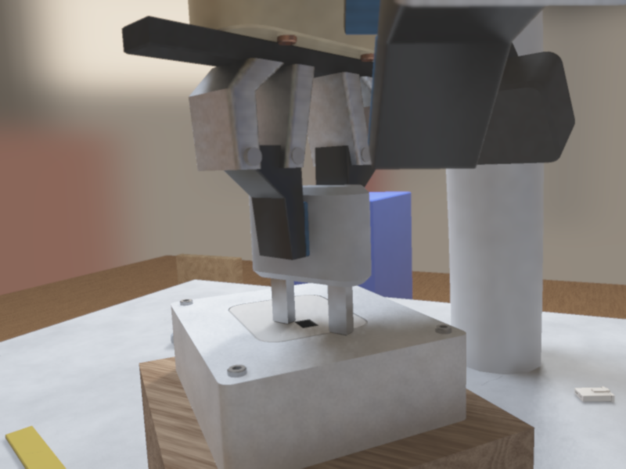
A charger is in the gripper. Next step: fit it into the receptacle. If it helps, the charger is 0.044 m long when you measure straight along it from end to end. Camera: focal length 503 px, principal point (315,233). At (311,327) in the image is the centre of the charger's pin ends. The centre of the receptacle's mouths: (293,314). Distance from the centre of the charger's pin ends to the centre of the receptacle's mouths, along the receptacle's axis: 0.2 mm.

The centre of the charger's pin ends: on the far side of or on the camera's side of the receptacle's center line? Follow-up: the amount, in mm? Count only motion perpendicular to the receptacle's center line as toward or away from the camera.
Camera's side, 14.6 mm

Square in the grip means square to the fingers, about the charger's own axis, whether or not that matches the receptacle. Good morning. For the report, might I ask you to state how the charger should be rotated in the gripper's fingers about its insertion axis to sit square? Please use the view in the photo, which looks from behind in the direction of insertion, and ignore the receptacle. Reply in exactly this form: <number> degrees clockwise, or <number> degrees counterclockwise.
8 degrees clockwise

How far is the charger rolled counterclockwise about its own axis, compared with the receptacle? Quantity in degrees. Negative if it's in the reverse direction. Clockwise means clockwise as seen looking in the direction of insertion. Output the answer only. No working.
31

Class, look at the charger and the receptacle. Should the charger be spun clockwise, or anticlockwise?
clockwise

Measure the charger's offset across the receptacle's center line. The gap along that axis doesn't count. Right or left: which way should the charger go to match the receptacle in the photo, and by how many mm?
Left, 5.7 mm

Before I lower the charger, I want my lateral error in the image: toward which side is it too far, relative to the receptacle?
The right.

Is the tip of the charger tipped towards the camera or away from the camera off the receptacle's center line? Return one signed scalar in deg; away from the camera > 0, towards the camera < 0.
0

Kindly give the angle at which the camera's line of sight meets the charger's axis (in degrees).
72°

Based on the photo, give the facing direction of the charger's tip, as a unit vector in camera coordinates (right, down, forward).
[0.04, 0.99, 0.13]

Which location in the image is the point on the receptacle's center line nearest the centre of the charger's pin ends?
(293,314)

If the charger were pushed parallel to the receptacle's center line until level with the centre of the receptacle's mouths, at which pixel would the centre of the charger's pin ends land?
(311,327)

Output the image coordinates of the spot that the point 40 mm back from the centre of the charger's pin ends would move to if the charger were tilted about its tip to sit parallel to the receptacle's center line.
(306,199)
